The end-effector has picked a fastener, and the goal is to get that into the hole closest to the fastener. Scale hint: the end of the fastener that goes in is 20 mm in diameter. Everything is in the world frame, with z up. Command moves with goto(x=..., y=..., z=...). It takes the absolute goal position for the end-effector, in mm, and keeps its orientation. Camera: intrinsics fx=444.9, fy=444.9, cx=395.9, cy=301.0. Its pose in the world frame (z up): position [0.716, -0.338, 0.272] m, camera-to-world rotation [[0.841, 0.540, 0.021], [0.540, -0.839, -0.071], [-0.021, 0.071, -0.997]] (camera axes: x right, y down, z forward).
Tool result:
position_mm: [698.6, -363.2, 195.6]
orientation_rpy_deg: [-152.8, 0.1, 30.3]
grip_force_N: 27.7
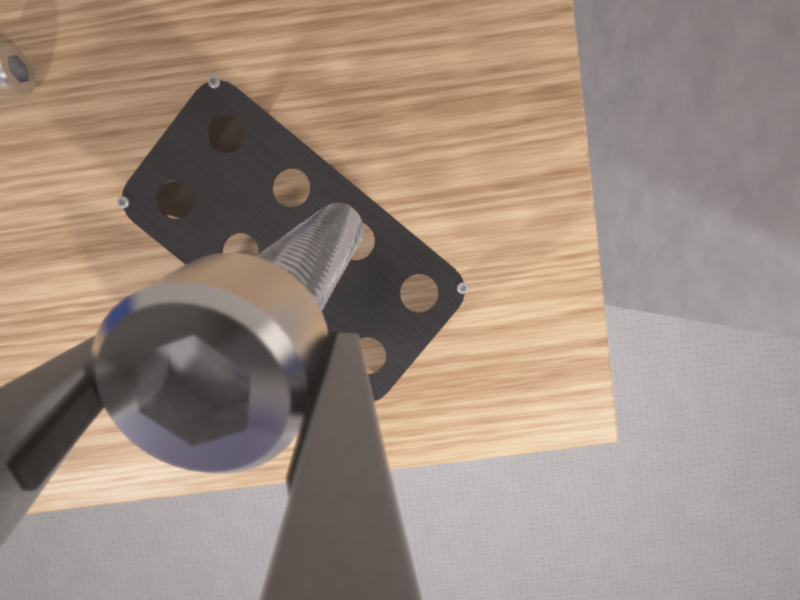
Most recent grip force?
27.7 N

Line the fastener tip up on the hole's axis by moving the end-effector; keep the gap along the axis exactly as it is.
goto(x=698.1, y=-364.5, z=195.6)
